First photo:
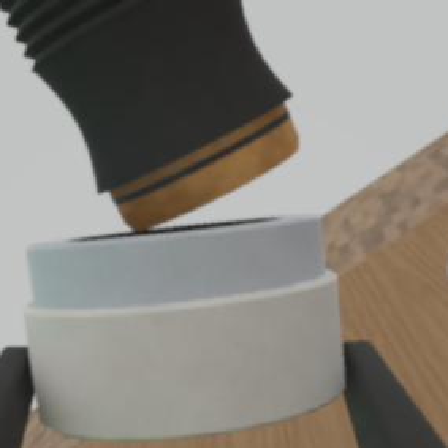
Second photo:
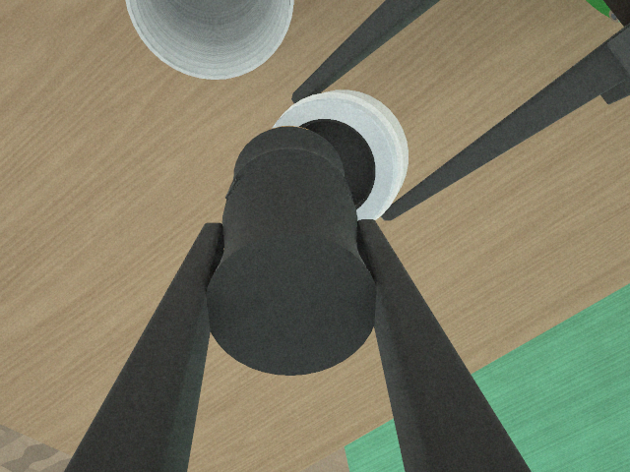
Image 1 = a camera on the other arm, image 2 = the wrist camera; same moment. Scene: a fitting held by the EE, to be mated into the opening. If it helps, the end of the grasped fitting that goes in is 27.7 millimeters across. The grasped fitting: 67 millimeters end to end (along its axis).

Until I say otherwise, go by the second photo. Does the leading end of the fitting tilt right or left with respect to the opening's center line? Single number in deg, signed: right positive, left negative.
-17.8
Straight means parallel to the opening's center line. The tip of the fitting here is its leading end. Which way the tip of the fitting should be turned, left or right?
It should be turned to the right.
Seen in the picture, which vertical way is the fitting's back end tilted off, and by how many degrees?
Down, 11.0°
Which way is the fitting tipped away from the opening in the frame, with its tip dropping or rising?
rising
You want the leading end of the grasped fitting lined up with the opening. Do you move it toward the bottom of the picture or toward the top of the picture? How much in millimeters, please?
0.2 mm down
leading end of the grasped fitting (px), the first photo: [215, 188]
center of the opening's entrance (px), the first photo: [173, 229]
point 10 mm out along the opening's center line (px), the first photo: [165, 154]
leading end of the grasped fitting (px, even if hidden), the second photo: [289, 170]
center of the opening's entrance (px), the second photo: [325, 170]
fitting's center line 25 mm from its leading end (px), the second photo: [289, 208]
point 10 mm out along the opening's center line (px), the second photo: [316, 176]
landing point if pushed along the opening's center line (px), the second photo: [294, 167]
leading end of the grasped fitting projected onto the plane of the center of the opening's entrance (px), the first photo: [218, 223]
